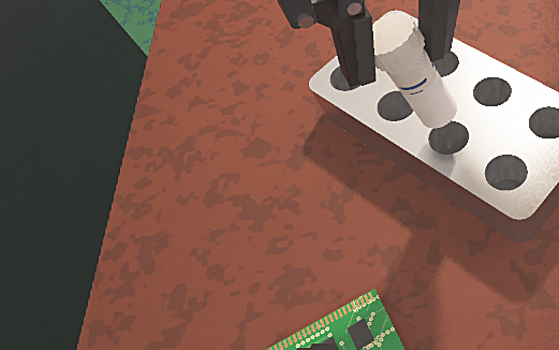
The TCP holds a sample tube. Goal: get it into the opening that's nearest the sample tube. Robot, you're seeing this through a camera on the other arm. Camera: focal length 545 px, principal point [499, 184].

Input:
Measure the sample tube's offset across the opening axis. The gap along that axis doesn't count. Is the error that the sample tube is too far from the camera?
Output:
Yes

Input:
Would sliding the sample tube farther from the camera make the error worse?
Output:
Yes

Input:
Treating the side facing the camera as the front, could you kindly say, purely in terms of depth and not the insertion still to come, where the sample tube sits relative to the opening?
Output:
Behind it

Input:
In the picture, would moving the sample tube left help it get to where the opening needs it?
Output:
No

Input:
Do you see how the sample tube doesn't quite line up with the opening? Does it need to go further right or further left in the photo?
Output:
It needs to go further right.

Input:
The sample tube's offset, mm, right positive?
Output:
-1.3 mm

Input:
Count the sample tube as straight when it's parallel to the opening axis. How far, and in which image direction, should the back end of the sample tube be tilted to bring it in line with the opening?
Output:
14° to the right

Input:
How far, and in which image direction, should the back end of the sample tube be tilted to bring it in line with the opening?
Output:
14° to the right

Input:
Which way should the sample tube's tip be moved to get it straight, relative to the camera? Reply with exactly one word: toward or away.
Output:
away

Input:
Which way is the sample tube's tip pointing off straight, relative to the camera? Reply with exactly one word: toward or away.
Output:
toward

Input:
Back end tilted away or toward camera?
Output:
away
